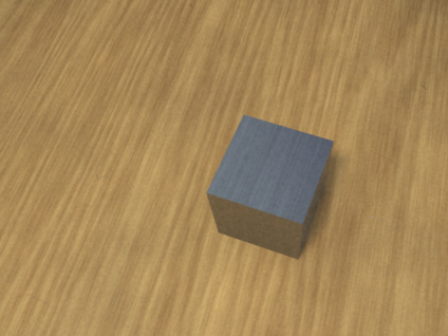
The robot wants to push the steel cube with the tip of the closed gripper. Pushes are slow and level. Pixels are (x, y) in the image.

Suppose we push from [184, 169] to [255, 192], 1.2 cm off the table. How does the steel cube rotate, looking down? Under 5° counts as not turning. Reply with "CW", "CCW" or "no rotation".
no rotation
